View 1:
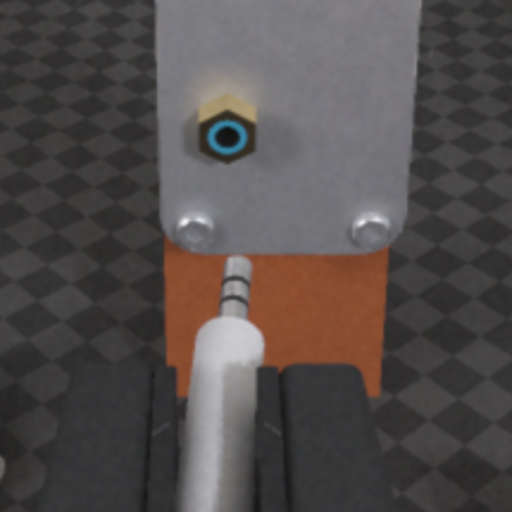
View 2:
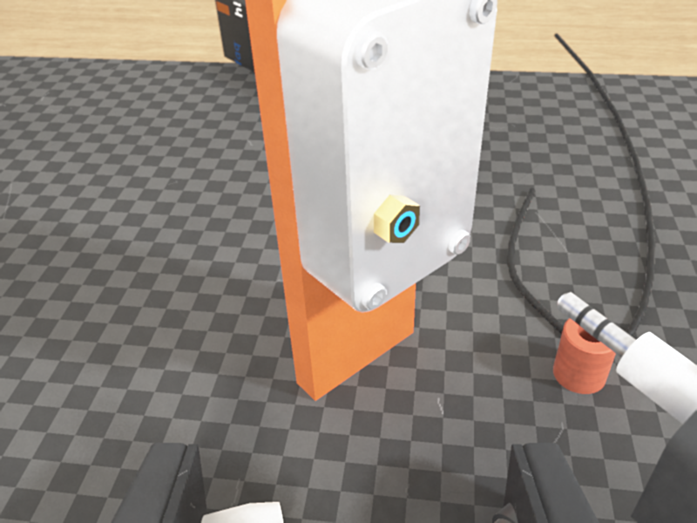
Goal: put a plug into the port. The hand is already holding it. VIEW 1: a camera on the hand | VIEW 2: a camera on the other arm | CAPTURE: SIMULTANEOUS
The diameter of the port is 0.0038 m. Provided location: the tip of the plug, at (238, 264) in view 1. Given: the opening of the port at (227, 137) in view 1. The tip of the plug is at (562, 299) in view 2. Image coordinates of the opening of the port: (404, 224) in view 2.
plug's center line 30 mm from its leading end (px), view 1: (218, 449)
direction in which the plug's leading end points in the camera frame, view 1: [0.08, -0.47, 0.88]
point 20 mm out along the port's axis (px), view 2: (481, 273)
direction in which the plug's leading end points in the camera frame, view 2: [-0.59, -0.55, 0.59]
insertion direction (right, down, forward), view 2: [-0.66, -0.48, 0.58]
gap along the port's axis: 36 mm
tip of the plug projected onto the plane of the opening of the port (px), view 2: (409, 205)
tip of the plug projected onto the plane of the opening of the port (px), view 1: (235, 113)

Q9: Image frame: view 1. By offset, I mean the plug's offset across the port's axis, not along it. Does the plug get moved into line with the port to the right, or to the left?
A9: left

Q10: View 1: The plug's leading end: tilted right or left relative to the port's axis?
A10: right

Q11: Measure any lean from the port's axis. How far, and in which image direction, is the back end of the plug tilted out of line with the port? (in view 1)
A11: 5° to the left

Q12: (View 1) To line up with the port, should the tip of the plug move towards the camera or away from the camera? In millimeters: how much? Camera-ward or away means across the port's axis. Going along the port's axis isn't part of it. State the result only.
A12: away, 4 mm

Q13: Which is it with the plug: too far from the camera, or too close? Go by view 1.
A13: Too close to the camera, 4 mm.

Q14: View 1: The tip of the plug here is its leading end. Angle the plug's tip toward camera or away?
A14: away

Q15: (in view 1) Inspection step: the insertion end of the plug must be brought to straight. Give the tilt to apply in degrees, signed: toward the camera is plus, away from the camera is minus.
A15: -2°
